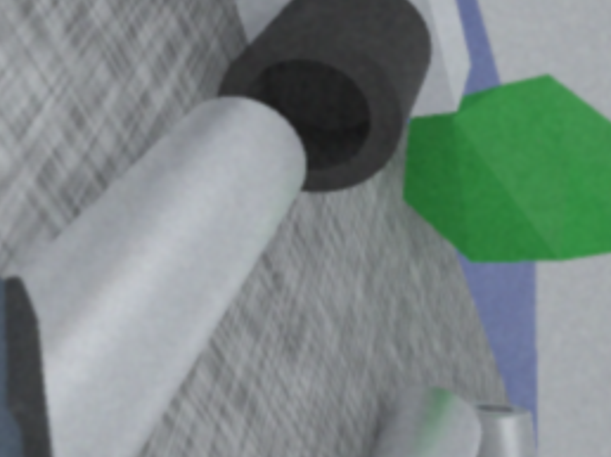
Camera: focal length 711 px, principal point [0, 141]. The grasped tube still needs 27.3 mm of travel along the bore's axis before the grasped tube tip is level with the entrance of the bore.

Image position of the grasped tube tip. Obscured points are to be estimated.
[236, 158]

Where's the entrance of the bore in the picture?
[303, 116]

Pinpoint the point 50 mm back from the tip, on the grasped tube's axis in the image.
[135, 282]

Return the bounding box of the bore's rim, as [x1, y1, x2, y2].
[242, 59, 370, 170]

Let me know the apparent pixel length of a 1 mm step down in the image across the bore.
3.8

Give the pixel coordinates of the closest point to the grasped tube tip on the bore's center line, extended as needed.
[267, 170]

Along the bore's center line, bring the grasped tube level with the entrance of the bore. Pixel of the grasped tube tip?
[274, 106]

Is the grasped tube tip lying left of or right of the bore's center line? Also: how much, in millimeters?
Left, 7 mm

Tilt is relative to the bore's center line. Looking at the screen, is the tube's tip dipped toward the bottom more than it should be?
Yes
